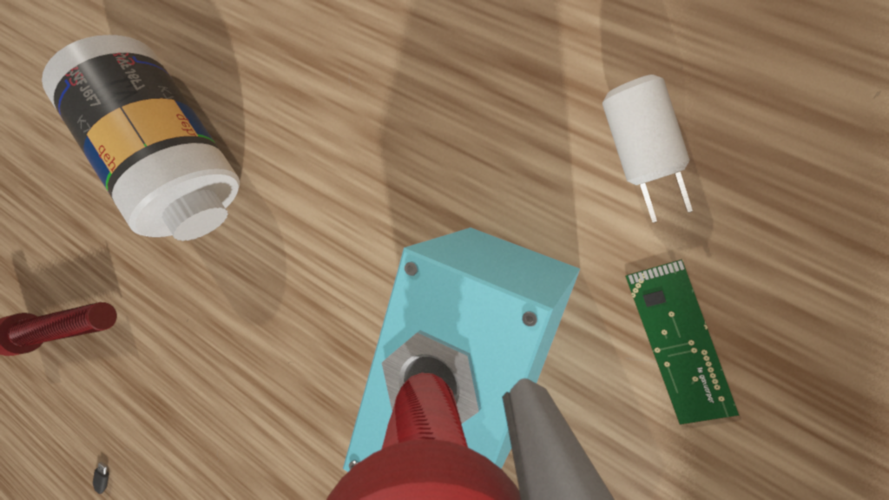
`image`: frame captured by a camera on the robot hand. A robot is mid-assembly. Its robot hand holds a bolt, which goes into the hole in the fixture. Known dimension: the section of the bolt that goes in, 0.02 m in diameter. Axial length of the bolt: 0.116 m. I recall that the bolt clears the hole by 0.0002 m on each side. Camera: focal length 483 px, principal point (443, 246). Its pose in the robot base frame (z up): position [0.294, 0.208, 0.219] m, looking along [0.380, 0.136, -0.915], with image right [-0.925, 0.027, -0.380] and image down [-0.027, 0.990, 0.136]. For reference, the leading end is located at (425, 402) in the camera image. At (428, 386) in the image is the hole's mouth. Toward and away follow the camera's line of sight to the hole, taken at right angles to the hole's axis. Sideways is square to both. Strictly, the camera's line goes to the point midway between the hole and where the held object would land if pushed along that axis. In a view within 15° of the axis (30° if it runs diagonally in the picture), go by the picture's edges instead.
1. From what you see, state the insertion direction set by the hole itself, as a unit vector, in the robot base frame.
[0.00, 0.00, -1.00]
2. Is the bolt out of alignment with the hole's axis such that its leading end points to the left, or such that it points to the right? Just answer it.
Left
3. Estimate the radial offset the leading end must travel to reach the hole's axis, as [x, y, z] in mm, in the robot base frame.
[1.3, -3.1, 0.0]
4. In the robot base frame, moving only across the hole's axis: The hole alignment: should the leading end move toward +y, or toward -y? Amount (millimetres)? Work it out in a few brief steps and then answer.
Move to the right ≈ -3.1 mm, along [-0.73, 0.68, 0.00]
Move further from the camera ≈ -1.4 mm, along [0.68, 0.73, 0.00]
y: -3.1 × 0.68 + -1.4 × 0.73 = -3.1 mm
Answer: -y, 3.1 mm
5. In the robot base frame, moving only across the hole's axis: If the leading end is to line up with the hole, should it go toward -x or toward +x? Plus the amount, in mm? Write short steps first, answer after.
Move to the right ≈ -3.1 mm, along [-0.73, 0.68, 0.00]
Move further from the camera ≈ -1.4 mm, along [0.68, 0.73, 0.00]
x: -3.1 × -0.73 + -1.4 × 0.68 = 1.3 mm
Answer: +x, 1.3 mm
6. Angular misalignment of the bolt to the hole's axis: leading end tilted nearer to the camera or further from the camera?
Further
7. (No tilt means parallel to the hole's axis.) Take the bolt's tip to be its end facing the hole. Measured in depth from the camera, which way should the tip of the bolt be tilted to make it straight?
Toward the camera
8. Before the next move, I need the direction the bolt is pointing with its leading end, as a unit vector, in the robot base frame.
[0.41, 0.24, -0.88]
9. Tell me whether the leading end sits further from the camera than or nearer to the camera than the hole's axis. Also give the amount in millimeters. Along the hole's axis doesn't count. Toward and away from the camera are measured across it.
Further, 1.4 mm
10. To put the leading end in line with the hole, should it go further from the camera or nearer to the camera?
Nearer
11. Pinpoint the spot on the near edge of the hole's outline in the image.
(446, 368)
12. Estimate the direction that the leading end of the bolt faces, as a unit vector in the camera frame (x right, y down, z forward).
[-0.04, 0.11, 0.99]
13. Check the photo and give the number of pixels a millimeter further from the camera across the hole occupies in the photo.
2.4
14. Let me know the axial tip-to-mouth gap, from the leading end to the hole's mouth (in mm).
5.9 mm
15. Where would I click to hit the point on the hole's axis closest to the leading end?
(421, 393)
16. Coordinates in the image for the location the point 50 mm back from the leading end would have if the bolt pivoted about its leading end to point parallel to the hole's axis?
(339, 492)
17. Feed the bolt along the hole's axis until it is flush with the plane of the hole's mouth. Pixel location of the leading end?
(432, 395)
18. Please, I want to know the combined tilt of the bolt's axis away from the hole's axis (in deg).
28°
